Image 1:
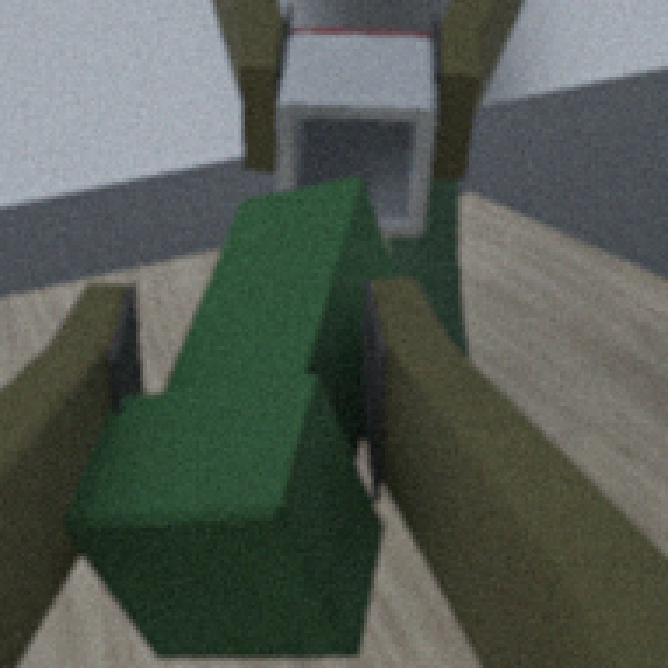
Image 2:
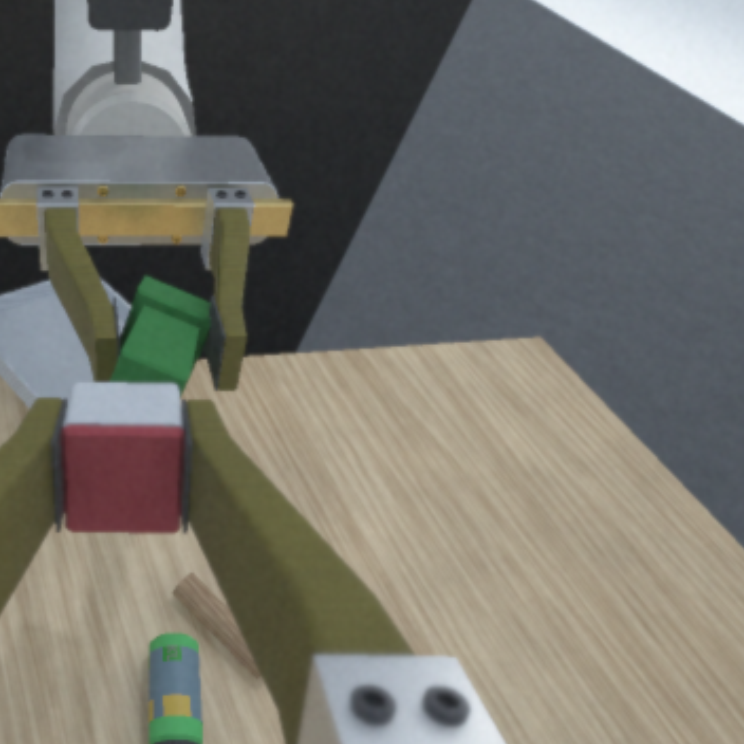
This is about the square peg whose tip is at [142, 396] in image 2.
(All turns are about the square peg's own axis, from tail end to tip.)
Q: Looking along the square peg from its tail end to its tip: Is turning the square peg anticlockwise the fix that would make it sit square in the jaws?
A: no
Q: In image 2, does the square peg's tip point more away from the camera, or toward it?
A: toward
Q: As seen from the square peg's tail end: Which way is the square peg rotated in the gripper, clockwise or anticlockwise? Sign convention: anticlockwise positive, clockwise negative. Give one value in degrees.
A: 20
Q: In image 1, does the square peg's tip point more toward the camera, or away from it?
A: away
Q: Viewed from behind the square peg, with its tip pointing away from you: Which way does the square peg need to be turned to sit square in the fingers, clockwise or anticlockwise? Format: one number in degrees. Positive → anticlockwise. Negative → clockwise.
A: -20
